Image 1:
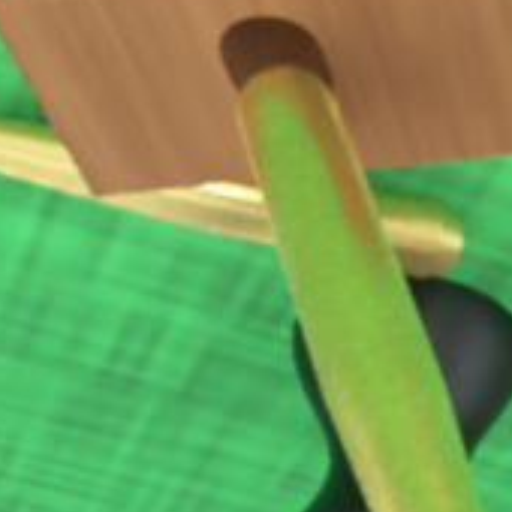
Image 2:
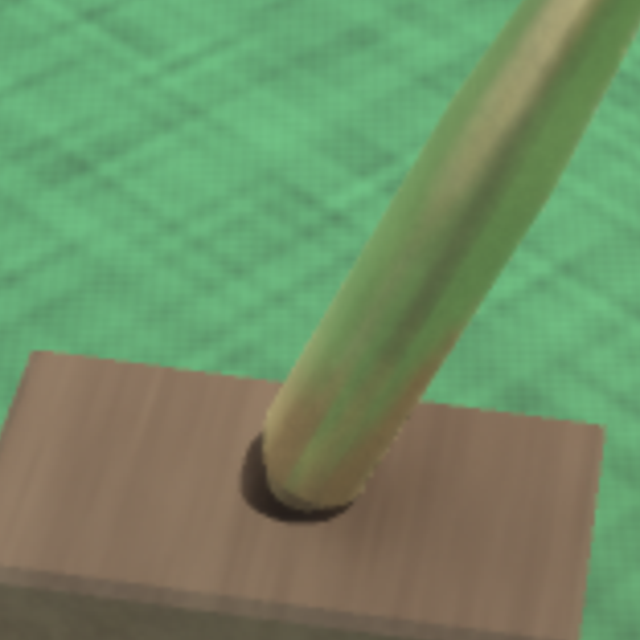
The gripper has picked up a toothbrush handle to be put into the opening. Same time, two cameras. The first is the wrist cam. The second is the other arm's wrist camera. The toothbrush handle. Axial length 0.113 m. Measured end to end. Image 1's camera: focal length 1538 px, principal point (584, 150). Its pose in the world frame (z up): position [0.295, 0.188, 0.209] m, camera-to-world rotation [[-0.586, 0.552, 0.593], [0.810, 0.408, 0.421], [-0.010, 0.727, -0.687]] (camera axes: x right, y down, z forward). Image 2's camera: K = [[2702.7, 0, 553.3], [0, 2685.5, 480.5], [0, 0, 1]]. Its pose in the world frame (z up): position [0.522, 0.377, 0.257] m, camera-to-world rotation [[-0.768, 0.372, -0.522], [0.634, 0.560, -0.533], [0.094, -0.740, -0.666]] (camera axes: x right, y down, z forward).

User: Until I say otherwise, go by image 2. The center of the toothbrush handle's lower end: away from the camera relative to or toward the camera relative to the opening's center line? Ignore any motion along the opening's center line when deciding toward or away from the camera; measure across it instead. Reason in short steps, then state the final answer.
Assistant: Image 2: leading end at (297, 478), opening at (303, 471)
Image 1: leading end at (280, 90), opening at (276, 65)
Let g be the gap along the axis, d the offset away from image 2's camera, and s the offset to the right in image 2
s ≈ -0.4 mm
In image 2 it looks -0.6 mm out along the axis: 0.74 g + 0.67 d = -0.6
In image 1 it looks 2.5 mm out along the axis: 0.7 g - 0.59 d - 0.39 s = 2.5
Solving: g = 1.3 mm, d = -2.4 mm
Final answer: Toward
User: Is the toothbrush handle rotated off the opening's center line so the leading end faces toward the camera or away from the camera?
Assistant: Away
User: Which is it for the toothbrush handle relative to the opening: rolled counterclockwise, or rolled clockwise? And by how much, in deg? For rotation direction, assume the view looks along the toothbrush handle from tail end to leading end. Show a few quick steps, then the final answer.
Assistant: Across its leading end, its midline runs from (267, 469) to (327, 487)
Matched to the opening, that would run from (268, 465) to (327, 490)
So it's rolled about 9° counterclockwise
Final answer: Counterclockwise, 9°
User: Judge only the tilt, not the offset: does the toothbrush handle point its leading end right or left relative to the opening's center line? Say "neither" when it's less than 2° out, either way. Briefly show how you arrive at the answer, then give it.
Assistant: Leading end at (297, 478)
50 mm back along its center line: (537, 88)
If it were straight, that would be at (317, 16)
The difference has a component of 222.8 px right
At about 12.51 px/mm, that's 222.8 / 12.51 = 17.8 mm
Its tail end leans asin(17.8 / 50) = 21° that way, so its leading end points left
Final answer: Left
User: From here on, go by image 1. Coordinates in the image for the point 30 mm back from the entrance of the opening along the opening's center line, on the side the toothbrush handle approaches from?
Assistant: (230, 283)
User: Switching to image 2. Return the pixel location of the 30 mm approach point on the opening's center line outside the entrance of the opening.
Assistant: (314, 213)
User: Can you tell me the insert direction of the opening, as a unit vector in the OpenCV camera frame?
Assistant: [-0.09, 0.74, 0.67]
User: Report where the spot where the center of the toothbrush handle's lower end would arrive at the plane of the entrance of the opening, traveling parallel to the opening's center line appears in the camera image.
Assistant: (297, 488)
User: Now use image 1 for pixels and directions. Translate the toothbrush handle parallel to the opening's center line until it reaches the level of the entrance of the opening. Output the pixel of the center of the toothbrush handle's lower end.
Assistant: (282, 81)
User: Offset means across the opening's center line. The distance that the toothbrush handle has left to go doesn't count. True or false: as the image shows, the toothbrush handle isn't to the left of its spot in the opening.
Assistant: True
